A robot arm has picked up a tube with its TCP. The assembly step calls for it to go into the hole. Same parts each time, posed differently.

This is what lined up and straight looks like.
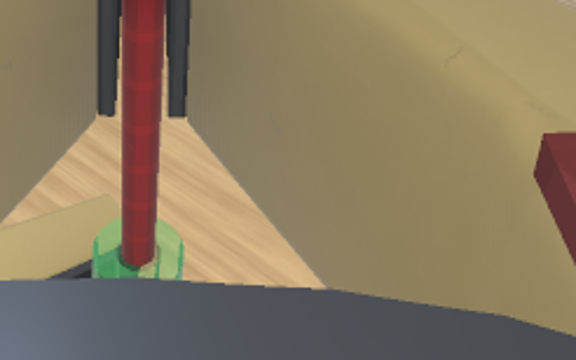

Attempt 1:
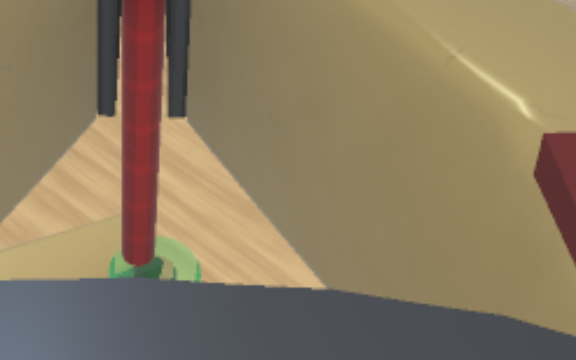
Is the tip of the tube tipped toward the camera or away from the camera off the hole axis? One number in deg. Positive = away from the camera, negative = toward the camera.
0.0
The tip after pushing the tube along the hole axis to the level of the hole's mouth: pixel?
(138, 255)

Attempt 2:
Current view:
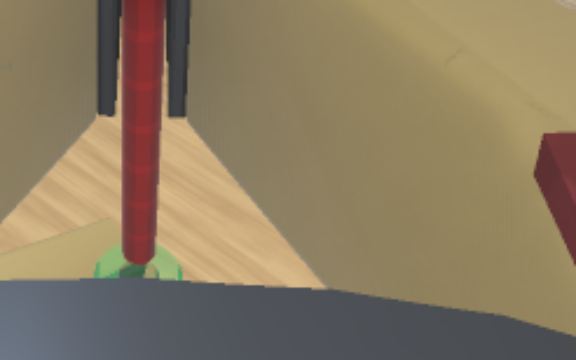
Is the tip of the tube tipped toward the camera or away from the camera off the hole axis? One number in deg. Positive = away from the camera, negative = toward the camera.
0.2
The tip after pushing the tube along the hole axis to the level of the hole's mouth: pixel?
(138, 274)

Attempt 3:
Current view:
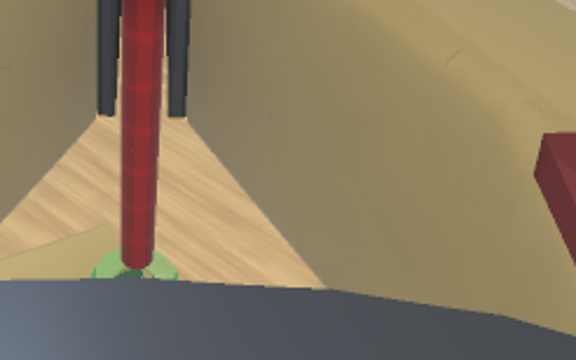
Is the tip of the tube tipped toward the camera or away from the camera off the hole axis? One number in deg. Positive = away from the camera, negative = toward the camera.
-0.2
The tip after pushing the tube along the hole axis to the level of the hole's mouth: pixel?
(136, 284)

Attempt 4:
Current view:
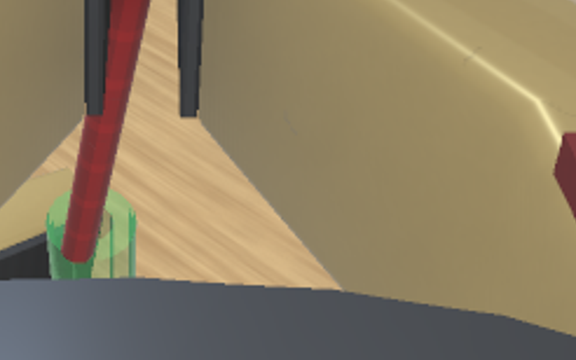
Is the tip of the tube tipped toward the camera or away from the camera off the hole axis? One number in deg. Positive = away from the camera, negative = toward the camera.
0.5
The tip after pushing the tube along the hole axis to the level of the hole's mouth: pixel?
(77, 250)

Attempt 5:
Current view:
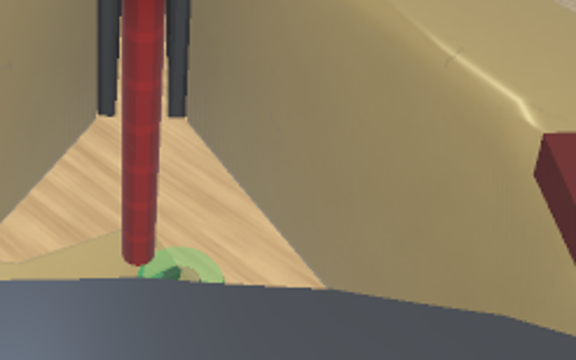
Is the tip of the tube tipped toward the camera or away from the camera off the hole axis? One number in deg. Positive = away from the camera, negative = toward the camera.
-0.4
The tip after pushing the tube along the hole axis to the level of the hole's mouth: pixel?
(135, 277)
